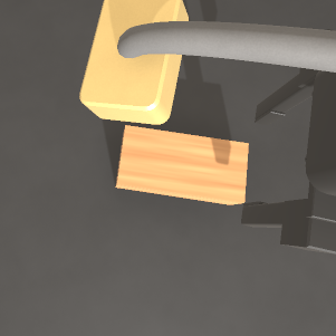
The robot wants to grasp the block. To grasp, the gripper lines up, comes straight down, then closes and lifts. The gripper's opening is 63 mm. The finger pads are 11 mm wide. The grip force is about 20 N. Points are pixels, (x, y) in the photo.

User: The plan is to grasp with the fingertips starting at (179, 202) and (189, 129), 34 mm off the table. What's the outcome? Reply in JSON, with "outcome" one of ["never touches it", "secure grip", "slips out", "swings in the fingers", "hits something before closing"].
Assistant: {"outcome": "secure grip"}
